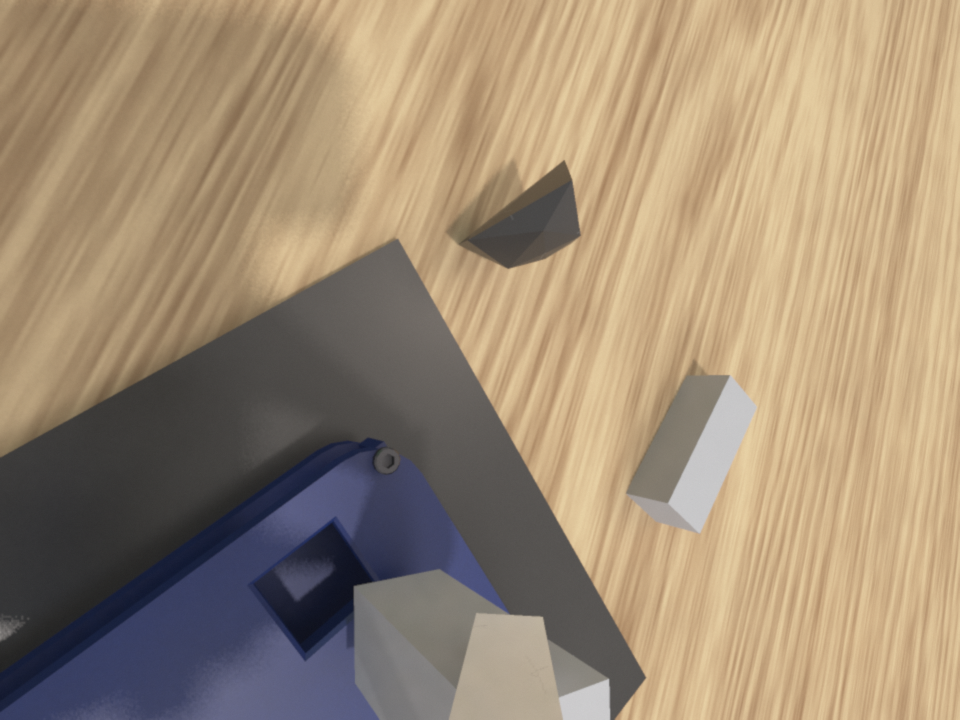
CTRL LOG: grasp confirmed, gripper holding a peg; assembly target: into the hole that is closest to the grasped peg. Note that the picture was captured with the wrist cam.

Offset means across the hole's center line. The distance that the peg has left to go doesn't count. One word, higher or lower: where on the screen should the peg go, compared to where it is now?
higher

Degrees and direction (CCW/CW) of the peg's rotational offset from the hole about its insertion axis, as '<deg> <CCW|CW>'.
32 CW

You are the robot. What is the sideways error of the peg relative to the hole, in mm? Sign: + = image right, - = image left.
+13.7 mm
